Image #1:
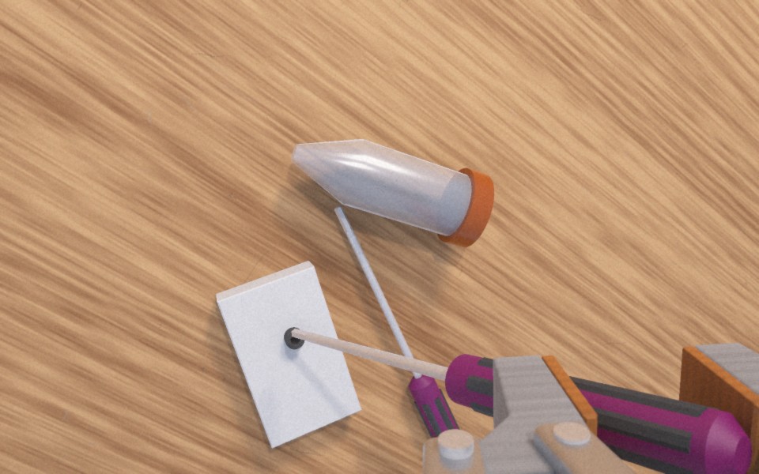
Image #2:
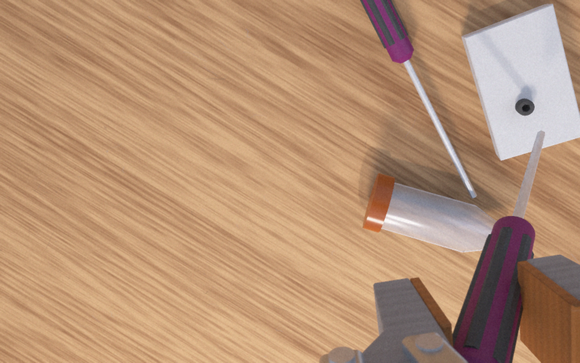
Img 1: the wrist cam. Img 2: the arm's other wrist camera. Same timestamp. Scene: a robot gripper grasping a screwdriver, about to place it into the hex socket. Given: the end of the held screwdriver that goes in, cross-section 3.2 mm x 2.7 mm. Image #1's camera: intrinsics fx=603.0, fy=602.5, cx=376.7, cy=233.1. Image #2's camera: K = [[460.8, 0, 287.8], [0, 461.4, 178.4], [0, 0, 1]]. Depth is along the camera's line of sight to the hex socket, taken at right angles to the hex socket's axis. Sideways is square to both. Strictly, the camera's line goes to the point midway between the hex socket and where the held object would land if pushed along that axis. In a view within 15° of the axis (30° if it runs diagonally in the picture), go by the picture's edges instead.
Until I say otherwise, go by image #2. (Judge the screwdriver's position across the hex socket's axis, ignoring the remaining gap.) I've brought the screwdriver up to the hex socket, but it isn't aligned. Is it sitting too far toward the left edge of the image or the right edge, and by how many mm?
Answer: The right edge, 3 mm
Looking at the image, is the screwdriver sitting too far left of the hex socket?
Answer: No
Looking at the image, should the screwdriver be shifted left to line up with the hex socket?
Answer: Yes
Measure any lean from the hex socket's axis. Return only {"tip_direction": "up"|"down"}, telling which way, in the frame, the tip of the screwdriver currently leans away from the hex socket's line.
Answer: {"tip_direction": "up"}
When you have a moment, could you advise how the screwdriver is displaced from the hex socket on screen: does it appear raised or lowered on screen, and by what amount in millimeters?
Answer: Lowered, 8 mm
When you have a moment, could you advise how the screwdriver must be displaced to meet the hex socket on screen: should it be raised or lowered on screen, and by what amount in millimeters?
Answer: Raised, 8 mm
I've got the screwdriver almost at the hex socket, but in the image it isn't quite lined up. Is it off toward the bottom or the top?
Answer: bottom
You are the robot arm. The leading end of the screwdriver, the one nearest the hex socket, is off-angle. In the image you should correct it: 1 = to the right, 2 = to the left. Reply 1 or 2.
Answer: 2
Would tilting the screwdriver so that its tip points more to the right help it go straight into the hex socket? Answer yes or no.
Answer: no
